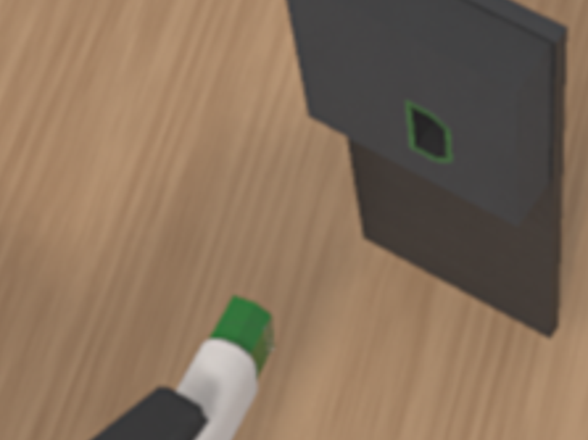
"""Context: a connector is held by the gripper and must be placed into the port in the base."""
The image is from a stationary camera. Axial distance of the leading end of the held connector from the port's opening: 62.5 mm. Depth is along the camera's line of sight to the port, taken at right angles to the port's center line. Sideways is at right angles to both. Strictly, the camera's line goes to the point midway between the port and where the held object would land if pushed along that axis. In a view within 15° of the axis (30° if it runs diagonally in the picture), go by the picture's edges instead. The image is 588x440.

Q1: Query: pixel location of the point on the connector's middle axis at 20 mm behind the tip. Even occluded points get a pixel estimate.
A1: (211, 402)

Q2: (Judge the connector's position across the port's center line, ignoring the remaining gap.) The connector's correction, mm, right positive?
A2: 5.6 mm

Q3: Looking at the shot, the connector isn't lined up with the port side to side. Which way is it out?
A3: Left

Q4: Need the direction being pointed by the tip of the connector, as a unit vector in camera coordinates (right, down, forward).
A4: [0.34, -0.76, 0.56]

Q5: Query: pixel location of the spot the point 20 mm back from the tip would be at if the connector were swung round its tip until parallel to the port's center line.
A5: (196, 400)

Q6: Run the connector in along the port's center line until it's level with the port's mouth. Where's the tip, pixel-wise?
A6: (423, 101)

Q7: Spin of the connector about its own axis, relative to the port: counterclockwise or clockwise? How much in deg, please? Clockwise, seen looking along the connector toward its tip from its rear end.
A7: 0 deg

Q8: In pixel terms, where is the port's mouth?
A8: (429, 135)

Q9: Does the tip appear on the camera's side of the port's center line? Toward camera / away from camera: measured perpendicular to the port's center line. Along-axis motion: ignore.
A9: yes

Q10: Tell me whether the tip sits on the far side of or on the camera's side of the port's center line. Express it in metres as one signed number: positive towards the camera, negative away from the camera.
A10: 0.0117

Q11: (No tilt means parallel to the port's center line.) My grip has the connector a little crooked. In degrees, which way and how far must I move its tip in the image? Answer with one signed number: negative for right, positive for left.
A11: -7°

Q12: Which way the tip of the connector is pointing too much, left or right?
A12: It points too much to the left.

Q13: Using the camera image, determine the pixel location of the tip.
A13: (255, 323)

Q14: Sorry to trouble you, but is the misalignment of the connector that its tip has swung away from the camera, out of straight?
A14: Yes

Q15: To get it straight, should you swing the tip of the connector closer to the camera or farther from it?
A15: closer
